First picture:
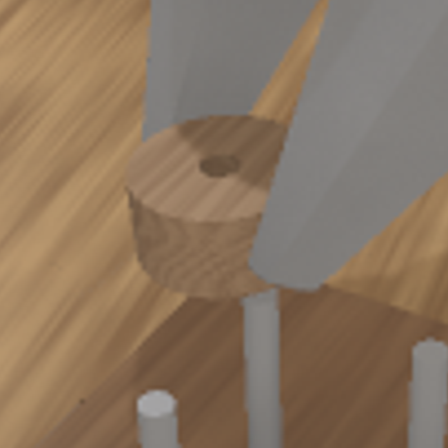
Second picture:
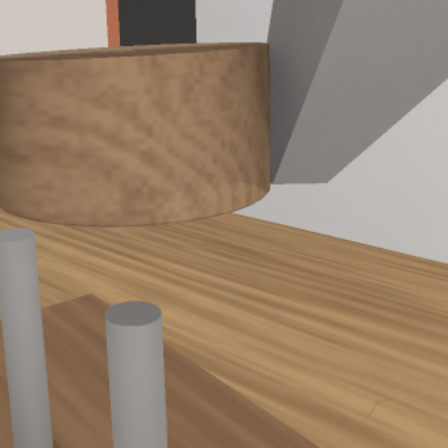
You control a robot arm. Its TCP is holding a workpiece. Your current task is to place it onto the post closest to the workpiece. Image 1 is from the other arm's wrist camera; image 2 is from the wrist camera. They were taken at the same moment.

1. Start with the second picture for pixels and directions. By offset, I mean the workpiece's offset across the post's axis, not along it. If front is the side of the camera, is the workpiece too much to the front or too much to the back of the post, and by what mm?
Too much to the back, 6.5 mm.

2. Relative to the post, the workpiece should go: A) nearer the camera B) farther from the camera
A

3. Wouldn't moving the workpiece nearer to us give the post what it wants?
Yes

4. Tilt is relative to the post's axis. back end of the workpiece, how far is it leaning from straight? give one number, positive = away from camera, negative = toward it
+2.2°

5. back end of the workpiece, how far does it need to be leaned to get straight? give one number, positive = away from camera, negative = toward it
-2.2°
